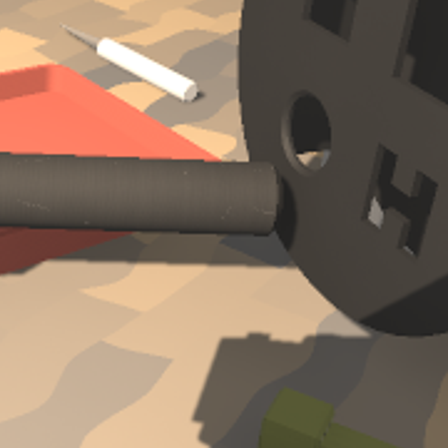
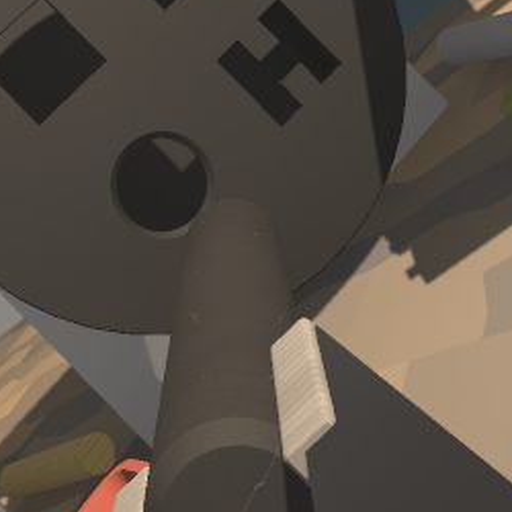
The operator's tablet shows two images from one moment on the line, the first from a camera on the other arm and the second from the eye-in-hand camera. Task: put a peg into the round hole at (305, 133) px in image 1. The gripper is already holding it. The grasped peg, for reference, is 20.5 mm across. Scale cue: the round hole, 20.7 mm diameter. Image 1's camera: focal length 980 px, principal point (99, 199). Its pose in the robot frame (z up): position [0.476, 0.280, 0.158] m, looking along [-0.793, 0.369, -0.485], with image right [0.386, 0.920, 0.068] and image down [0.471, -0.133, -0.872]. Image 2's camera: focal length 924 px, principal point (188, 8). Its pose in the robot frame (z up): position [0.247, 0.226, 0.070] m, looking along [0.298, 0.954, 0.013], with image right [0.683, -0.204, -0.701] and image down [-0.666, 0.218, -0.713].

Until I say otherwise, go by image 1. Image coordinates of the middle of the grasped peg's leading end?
(274, 199)
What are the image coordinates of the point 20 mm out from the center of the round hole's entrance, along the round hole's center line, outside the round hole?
(241, 141)
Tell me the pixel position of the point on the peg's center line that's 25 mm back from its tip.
(185, 196)
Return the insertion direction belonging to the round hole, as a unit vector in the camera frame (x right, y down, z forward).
[0.92, -0.13, 0.37]
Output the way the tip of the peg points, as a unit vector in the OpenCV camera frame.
[1.00, 0.04, 0.07]
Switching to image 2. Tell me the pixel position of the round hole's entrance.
(163, 184)
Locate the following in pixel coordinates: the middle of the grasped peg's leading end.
(233, 243)
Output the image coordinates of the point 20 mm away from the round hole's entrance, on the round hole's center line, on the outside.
(180, 180)
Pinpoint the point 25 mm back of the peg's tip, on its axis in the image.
(234, 280)
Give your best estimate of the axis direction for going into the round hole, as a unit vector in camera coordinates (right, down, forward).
[-0.20, 0.22, 0.95]
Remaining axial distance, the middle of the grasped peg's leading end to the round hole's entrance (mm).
6.7 mm
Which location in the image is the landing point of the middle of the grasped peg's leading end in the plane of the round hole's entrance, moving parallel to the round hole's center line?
(225, 242)
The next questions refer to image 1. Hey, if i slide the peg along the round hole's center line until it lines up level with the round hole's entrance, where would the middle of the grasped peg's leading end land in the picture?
(295, 196)
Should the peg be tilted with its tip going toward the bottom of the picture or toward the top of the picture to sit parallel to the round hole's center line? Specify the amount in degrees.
10.2° up
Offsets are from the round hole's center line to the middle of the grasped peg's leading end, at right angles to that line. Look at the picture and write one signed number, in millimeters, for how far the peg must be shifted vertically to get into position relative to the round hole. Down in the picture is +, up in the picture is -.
-16.7 mm
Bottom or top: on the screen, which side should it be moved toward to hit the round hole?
top
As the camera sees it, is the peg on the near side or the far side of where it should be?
the far side
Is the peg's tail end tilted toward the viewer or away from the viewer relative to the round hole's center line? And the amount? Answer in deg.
17.4° away
